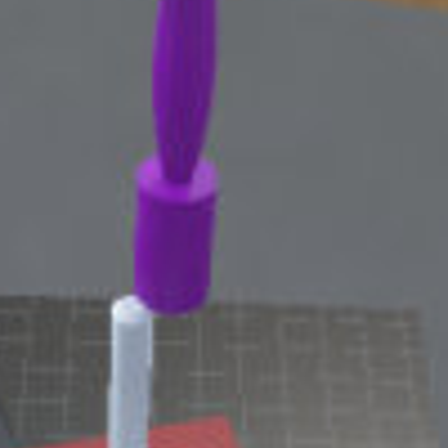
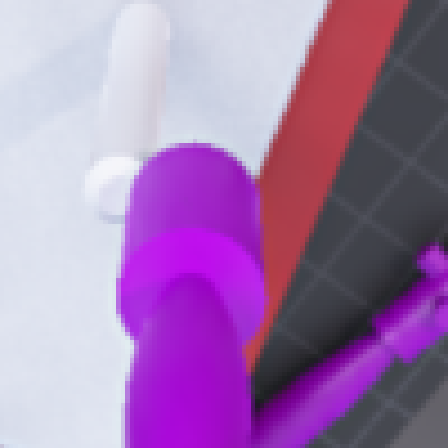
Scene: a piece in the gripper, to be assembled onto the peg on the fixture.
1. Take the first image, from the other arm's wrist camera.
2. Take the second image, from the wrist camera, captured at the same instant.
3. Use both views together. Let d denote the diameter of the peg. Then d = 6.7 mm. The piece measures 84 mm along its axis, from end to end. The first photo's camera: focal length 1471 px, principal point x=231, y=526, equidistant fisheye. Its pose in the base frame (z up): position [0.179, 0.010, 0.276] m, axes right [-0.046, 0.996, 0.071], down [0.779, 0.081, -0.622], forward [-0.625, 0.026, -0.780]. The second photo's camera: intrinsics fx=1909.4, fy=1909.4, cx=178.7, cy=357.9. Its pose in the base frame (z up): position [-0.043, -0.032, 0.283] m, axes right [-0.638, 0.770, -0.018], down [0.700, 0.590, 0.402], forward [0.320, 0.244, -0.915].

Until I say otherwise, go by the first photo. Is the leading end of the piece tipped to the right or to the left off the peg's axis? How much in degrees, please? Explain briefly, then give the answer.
Leading end at x=171, y=290
50 mm back along its center line: x=186, y=28
If it were straight, that would be at x=186, y=28
The difference has a component of 0.0 px to the left
At about 7.21 px/mm, that's 0.0 / 7.21 = 0.0 mm
Its back end leans asin(0.0 / 50) = 0° that way
Answer: 0 degrees
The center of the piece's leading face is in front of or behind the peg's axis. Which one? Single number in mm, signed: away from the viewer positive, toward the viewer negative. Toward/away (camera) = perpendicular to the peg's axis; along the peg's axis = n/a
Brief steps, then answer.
The first photo: leading end at x=171, y=290, peg at x=133, y=304
The second photo: leading end at x=193, y=204, peg at x=119, y=195
Let g be the gap along the axis, d the offset away from the first photo's camera, and s the offset to the right in the first photo
s ≈ 6.0 mm
In the first photo it looks 2.4 mm out along the axis: 0.73 g + 0.68 d - 0.01 s = 2.4
In the second photo it looks -0.2 mm out along the axis: 0.33 g - 0.83 d + 0.45 s = -0.2
Solving: g = 0.1 mm, d = 3.5 mm
Answer: 3.5
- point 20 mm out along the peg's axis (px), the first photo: x=136, y=207
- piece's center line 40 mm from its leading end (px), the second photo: x=187, y=383
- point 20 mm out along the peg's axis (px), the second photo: x=107, y=273
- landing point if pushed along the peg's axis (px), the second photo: x=193, y=203
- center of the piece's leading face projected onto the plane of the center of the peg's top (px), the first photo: x=171, y=291
